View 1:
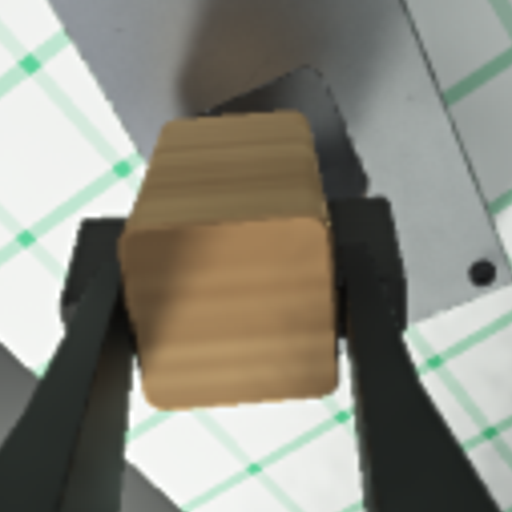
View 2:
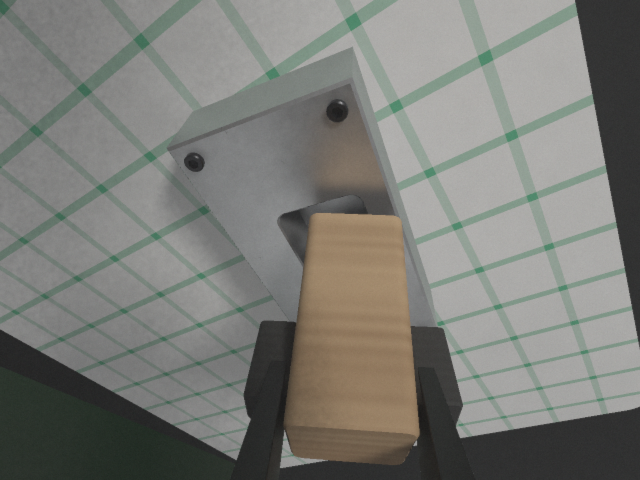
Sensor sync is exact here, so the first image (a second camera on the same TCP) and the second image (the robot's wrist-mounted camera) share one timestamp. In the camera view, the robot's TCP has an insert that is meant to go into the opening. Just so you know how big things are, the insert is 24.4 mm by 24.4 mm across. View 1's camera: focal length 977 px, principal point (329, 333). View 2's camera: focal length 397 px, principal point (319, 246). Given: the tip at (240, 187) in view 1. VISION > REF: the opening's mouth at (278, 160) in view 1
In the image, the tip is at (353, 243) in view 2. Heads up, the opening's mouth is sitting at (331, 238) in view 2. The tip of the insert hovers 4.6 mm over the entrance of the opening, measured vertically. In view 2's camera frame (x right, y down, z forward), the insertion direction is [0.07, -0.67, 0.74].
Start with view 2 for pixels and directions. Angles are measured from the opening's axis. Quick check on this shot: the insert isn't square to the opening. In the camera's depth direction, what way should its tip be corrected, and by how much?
Away from the camera, 7°
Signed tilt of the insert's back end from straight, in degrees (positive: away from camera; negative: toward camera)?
+7°
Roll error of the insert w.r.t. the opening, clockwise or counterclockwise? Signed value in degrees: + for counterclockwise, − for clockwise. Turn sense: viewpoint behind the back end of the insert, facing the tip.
-21
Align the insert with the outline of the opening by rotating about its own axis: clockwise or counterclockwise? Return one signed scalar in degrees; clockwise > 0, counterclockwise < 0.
-21
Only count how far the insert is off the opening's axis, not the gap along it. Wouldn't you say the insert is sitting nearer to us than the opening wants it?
Yes
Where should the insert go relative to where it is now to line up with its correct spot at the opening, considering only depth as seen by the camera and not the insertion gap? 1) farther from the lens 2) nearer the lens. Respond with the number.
1
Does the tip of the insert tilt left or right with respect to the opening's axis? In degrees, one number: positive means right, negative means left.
1
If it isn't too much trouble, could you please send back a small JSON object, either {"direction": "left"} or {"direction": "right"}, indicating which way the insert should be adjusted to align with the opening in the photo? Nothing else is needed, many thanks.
{"direction": "left"}
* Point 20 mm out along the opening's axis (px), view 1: (280, 211)
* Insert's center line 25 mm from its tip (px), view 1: (238, 237)
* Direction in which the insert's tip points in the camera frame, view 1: [-0.07, -0.43, 0.90]
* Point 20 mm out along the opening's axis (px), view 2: (327, 288)
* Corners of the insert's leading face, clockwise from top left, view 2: (311, 212), (400, 215), (390, 270), (314, 266)
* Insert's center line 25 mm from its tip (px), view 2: (351, 321)
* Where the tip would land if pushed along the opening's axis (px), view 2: (353, 232)
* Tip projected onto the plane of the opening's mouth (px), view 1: (241, 176)
